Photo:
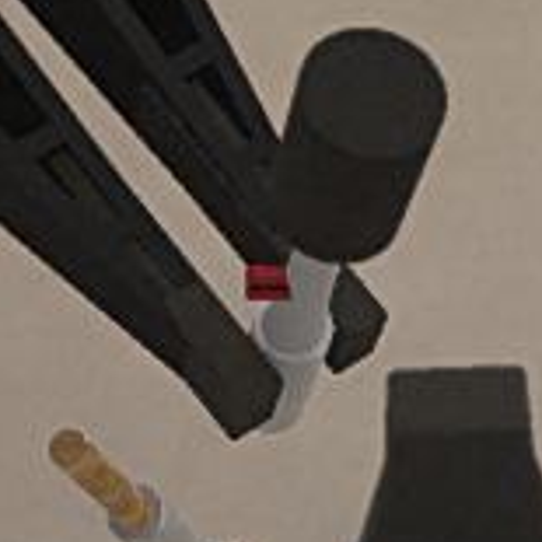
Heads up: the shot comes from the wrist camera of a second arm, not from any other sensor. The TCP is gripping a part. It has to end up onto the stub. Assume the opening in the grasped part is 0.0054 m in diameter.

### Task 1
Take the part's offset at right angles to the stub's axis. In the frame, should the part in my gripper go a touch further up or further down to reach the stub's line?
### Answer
down
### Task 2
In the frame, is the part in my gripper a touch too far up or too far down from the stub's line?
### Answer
up
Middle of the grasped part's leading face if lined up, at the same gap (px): (64, 444)
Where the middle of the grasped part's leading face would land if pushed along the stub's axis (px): (270, 404)
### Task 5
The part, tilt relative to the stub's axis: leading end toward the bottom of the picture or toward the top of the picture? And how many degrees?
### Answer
Down, 6.6°
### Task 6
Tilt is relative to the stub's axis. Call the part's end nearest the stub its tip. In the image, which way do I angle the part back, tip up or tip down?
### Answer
Tip up
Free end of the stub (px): (67, 447)
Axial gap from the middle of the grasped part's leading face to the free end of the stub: 1.7 mm
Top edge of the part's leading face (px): (268, 366)
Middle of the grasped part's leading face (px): (268, 400)
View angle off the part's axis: 25.5°
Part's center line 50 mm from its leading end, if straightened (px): (176, 251)
